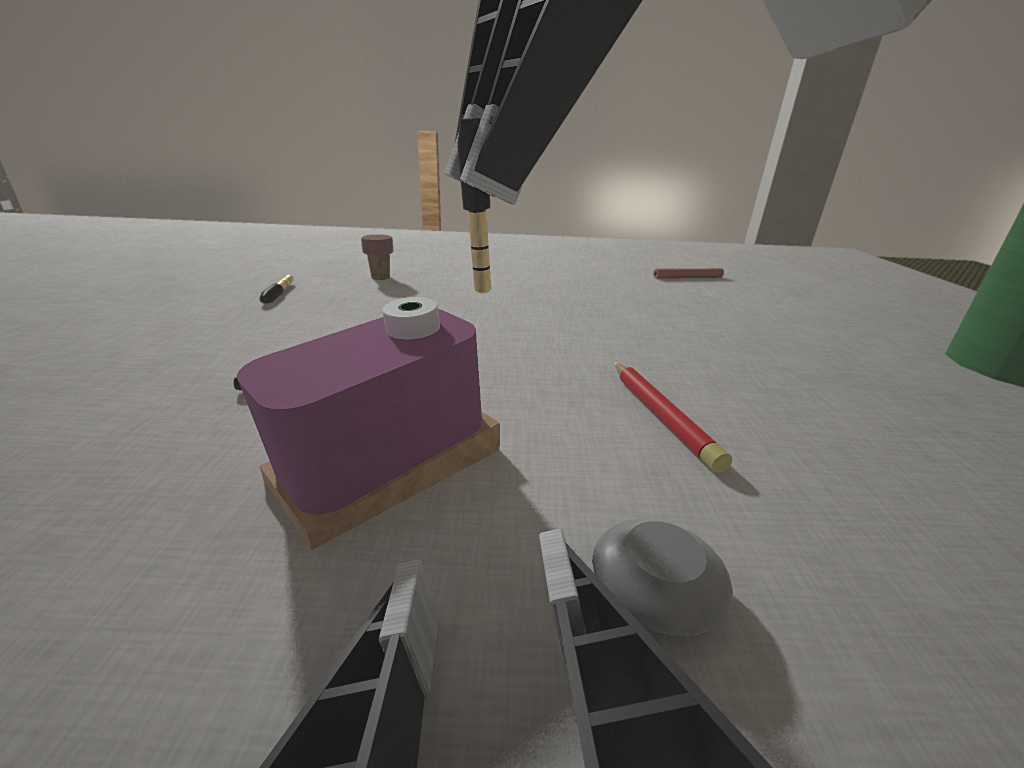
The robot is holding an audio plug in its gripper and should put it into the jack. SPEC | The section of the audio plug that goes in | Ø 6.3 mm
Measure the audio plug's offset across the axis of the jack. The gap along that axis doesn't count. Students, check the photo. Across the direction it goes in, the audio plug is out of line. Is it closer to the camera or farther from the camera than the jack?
Farther
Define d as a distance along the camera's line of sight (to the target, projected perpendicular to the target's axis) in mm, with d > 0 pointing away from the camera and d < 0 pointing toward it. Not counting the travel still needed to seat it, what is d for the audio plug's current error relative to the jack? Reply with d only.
6.7
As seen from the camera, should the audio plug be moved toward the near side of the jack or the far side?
near
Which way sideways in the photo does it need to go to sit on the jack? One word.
left
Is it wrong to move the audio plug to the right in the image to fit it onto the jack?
Yes
